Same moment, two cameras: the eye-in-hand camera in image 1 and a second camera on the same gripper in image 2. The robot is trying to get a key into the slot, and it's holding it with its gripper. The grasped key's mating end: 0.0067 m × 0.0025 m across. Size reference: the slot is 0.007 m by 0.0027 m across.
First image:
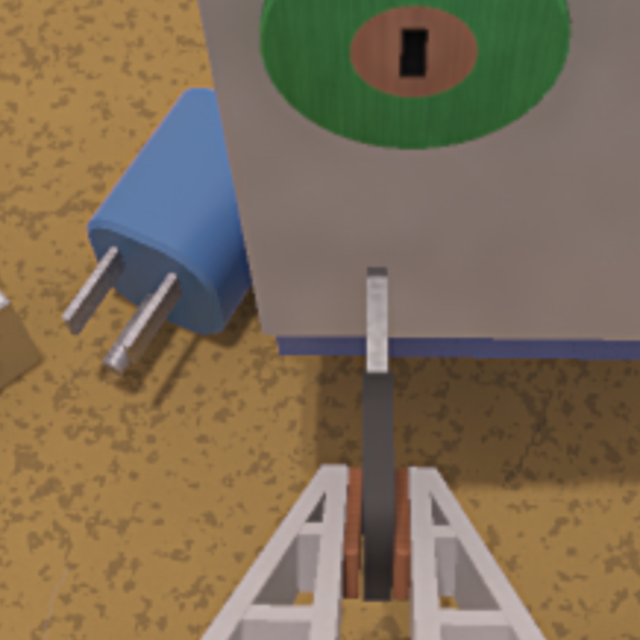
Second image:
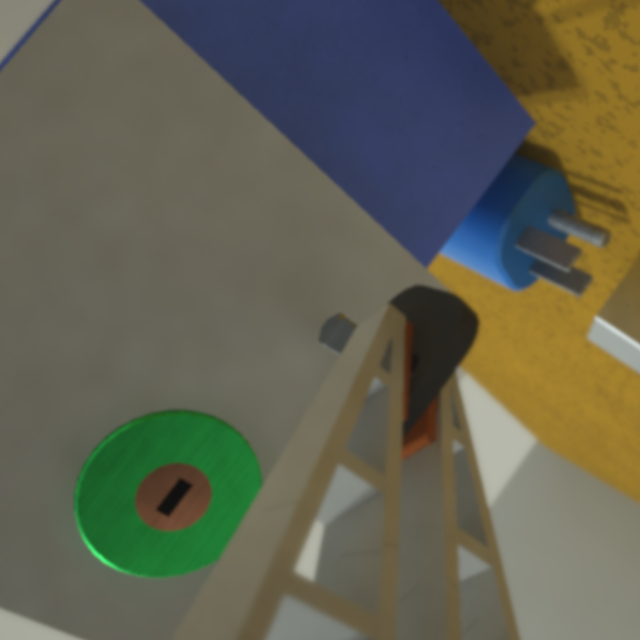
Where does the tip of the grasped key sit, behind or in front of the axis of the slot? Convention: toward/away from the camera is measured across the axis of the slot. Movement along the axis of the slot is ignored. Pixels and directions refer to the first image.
behind
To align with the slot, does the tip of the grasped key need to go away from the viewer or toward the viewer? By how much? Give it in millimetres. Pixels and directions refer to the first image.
toward, 40.5 mm
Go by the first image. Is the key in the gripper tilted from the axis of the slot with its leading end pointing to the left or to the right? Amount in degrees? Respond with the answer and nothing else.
left, 1 degree
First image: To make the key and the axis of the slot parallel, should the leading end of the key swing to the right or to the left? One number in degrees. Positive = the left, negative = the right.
-1
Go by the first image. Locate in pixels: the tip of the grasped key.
(377, 271)
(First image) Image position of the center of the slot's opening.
(413, 53)
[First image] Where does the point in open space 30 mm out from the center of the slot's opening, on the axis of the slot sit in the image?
(411, 311)
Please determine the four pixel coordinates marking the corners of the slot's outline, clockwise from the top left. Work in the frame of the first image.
(400, 28), (428, 28), (426, 77), (399, 77)
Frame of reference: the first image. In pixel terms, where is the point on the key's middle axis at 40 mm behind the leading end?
(377, 559)
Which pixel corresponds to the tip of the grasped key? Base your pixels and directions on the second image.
(329, 327)
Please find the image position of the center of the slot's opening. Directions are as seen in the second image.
(174, 497)
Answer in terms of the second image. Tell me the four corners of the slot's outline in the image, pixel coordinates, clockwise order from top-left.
(180, 477), (193, 484), (168, 516), (155, 509)
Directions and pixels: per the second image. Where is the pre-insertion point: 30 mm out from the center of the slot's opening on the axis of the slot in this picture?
(206, 577)
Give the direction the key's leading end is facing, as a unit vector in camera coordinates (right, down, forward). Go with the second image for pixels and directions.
[-0.47, -0.23, 0.85]
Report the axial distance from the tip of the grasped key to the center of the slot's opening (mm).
0.2 mm
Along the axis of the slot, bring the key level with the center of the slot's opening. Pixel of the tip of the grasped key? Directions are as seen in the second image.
(329, 327)
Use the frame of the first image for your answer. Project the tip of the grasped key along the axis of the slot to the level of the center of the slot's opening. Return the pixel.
(377, 270)
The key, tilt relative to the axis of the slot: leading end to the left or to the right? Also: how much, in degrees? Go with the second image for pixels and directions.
right, 1 degree
